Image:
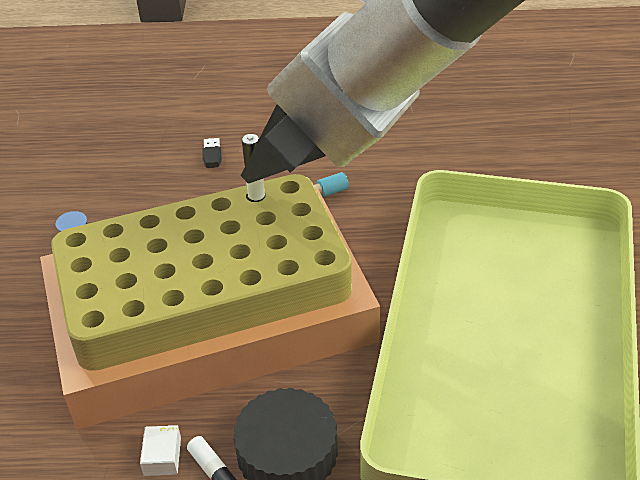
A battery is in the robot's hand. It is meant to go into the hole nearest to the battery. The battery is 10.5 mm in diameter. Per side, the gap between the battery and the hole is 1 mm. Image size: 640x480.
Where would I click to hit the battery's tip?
(256, 195)
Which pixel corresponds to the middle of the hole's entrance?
(255, 195)
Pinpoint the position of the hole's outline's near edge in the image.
(256, 202)
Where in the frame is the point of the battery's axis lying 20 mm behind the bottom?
(253, 170)
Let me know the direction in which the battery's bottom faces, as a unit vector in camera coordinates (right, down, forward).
[0.03, 0.72, 0.69]
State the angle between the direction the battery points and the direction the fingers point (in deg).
39
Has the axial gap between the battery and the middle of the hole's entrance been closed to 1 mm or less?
Yes
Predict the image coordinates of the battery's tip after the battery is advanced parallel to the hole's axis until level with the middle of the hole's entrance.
(256, 195)
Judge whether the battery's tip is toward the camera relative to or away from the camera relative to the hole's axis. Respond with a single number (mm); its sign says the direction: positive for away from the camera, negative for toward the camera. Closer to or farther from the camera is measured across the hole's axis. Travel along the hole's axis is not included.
0.1
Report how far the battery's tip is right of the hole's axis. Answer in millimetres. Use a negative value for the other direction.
0.4
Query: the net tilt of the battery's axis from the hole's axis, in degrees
0
